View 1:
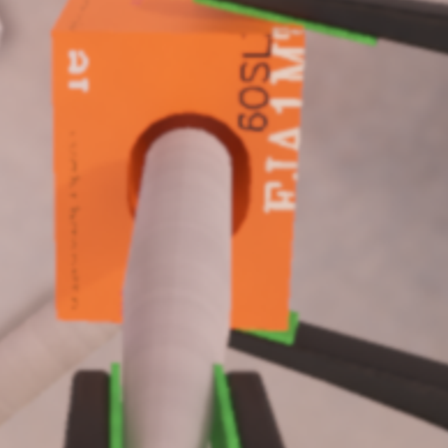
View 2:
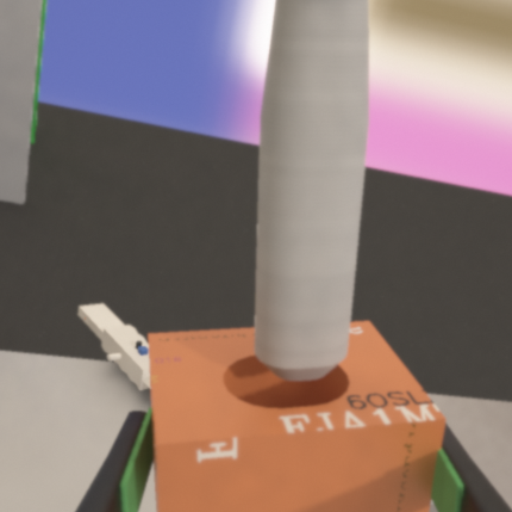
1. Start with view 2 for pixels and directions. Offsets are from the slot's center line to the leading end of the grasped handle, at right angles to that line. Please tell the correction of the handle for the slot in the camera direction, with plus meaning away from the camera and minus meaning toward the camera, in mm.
-0.7 mm
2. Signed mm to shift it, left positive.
2.3 mm
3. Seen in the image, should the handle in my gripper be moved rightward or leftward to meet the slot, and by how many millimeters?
Leftward, 2.3 mm
